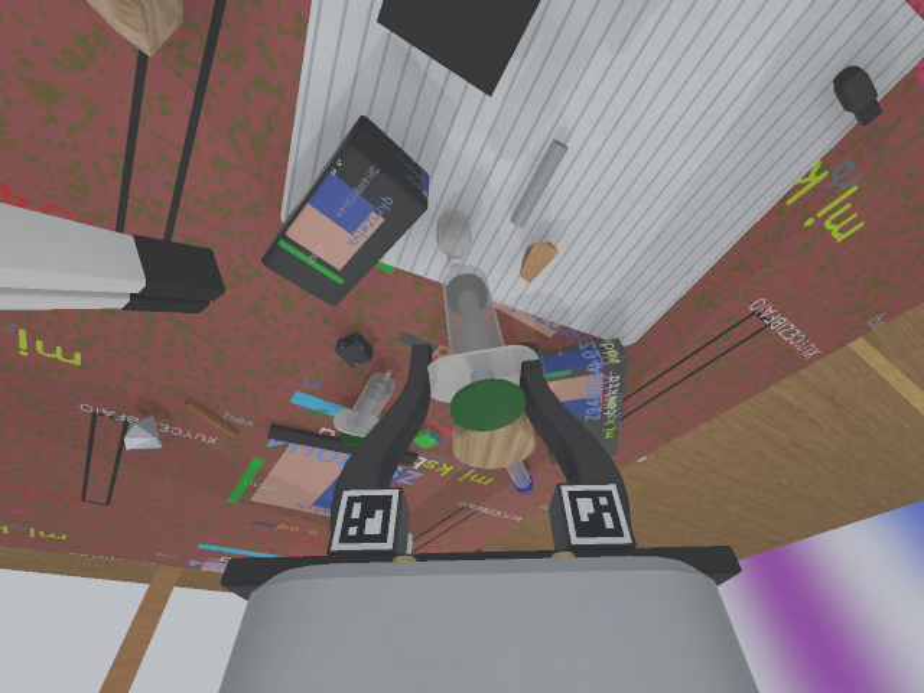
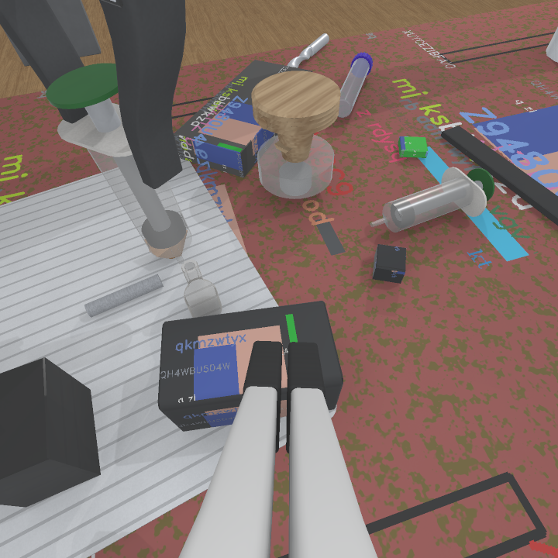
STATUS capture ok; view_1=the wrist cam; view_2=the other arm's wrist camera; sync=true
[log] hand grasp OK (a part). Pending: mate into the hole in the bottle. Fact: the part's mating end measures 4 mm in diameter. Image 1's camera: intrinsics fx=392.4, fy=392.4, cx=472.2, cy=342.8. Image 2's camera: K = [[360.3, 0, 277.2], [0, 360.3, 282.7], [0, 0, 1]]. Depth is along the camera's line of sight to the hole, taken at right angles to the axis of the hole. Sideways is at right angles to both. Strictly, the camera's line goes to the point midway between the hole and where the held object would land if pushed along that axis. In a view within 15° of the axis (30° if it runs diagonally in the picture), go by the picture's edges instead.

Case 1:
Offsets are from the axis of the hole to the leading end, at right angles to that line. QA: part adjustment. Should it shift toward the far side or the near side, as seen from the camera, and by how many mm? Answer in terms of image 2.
Near side, 1.9 mm

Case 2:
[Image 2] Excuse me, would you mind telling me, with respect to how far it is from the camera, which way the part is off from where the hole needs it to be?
Too far from the camera

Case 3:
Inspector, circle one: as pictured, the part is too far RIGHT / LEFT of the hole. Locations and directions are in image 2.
Left

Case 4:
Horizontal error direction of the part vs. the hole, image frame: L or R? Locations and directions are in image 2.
L

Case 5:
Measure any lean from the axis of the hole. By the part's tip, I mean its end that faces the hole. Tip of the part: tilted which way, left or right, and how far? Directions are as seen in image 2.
4° to the right

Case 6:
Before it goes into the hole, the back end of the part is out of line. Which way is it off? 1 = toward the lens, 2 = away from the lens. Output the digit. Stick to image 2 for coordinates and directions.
2
